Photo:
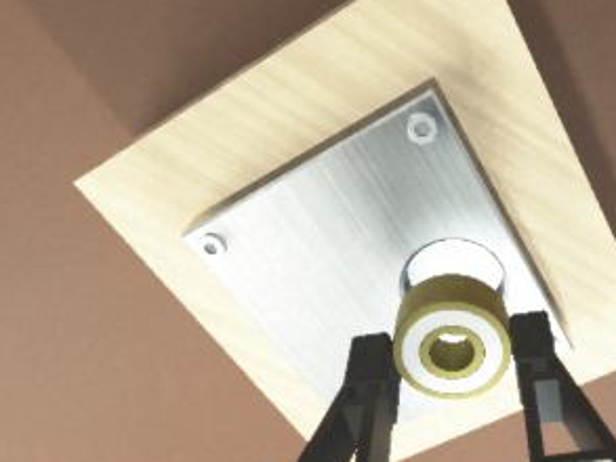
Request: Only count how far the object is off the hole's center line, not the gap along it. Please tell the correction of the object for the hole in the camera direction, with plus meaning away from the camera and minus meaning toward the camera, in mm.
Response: +3.0 mm
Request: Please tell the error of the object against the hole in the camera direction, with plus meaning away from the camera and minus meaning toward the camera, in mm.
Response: -3.0 mm
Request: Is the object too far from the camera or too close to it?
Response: Too close to the camera, by 3.0 mm.
